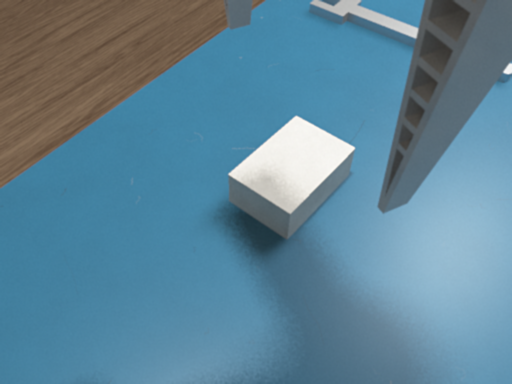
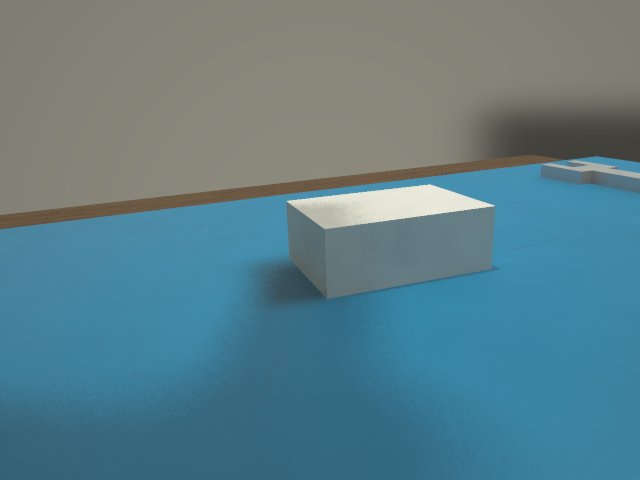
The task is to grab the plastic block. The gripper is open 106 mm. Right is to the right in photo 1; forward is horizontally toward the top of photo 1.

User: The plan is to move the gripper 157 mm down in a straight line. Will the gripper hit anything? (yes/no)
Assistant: yes
